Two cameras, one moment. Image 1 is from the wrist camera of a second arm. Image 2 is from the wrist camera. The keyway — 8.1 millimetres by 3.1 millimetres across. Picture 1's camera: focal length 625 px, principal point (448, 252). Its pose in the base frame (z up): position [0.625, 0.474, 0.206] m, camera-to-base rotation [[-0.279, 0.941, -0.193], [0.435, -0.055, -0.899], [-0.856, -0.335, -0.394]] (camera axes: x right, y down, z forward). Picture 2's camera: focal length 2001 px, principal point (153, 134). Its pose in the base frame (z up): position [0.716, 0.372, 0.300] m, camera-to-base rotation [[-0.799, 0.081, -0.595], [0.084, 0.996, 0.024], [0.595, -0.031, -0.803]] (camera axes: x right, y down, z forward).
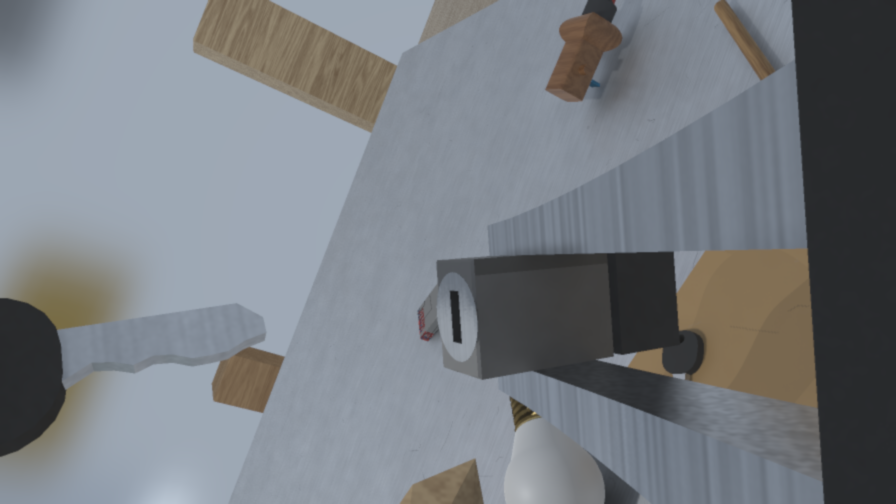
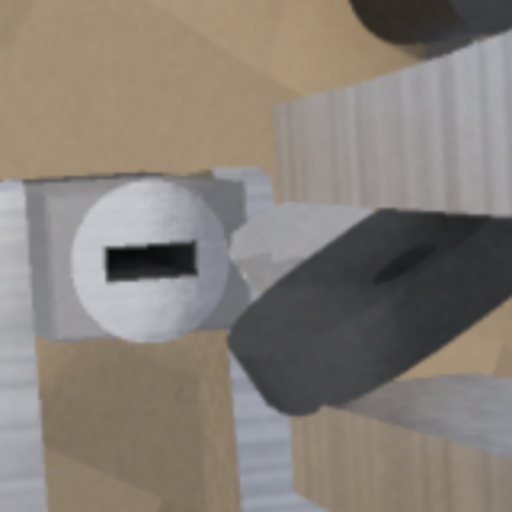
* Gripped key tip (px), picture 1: (263, 329)
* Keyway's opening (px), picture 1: (456, 316)
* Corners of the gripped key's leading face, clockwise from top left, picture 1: (263, 317), (266, 332), (264, 340), (261, 325)
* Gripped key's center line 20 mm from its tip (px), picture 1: (100, 356)
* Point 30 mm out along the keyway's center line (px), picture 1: (255, 341)
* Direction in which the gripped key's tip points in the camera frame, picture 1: [0.89, -0.12, 0.45]
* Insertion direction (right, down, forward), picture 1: [0.90, -0.07, 0.44]
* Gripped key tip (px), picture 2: (255, 240)
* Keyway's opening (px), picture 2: (150, 261)
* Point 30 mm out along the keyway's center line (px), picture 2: (247, 289)
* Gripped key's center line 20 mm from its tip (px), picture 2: (329, 263)
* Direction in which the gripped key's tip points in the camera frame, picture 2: [-0.18, -0.02, 0.98]
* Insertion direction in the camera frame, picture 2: [-0.23, 0.00, 0.97]
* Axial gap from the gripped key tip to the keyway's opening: 28.3 mm
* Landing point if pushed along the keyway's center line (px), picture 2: (162, 222)
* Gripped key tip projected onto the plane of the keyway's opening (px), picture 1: (446, 307)

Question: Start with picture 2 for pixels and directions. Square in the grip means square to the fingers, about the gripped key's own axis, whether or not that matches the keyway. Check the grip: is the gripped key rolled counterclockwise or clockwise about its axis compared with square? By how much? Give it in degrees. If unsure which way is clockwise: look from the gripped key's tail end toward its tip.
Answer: Counterclockwise, 31°

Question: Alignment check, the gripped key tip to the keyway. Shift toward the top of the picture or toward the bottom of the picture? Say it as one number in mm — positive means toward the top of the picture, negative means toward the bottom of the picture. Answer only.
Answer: -3.3

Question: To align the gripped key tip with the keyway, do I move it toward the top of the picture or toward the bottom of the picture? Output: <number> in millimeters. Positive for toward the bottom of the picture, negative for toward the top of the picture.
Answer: 3.3

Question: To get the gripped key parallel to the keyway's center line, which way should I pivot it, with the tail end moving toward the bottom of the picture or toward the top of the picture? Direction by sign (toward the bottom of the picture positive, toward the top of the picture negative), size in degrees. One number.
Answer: -1

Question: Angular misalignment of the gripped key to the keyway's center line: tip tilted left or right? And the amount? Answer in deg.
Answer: Right, 3°

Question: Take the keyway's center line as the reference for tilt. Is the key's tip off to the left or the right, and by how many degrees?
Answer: The right, 3°

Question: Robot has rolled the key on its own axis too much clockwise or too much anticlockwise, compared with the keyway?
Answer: anticlockwise

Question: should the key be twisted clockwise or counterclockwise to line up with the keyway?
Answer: clockwise
